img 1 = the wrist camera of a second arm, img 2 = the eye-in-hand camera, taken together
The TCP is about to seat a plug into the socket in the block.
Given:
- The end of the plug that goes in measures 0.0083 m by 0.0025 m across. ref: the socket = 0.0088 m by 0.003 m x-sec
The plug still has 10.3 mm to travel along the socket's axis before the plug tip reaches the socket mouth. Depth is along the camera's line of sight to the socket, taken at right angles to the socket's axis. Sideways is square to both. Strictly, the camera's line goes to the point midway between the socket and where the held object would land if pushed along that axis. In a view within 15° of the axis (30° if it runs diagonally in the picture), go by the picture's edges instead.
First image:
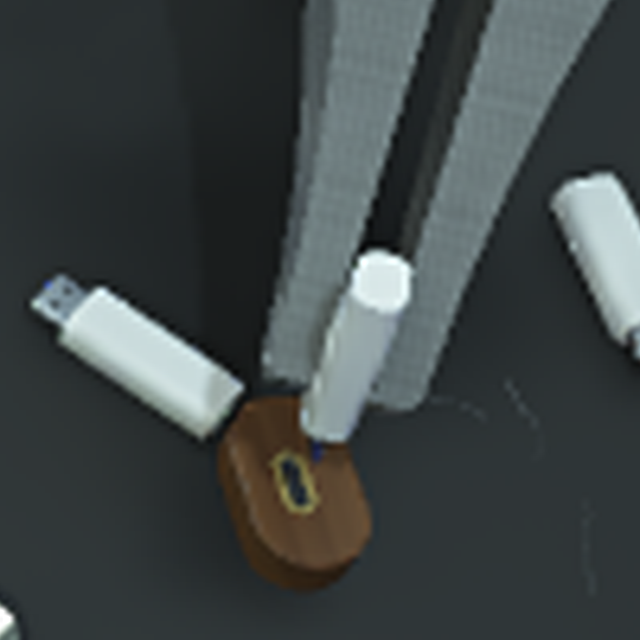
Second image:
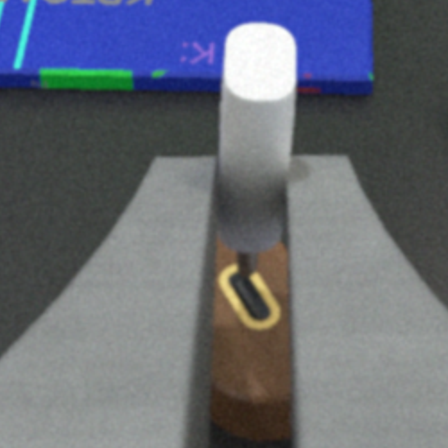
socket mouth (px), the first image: [294, 482]
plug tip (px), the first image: [316, 443]
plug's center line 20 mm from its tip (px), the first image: [352, 355]
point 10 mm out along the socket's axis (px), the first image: [313, 449]
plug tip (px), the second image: [246, 249]
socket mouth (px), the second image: [249, 296]
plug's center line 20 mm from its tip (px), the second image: [254, 149]
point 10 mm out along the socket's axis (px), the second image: [248, 244]
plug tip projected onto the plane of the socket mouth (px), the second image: [248, 302]
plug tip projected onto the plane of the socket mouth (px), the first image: [296, 477]

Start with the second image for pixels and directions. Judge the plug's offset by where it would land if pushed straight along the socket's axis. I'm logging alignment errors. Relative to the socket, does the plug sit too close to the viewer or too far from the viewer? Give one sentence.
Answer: It sits too close to the viewer.

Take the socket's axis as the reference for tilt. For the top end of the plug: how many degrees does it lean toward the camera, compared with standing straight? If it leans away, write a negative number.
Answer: +7°

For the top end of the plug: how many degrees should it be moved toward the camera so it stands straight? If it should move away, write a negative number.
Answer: -7°

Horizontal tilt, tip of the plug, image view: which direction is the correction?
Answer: Right

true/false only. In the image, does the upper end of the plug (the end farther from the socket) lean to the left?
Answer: false

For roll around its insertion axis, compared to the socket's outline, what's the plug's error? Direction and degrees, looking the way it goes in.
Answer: Clockwise 27°

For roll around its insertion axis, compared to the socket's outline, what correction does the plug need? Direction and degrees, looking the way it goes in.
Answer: Counterclockwise 27°
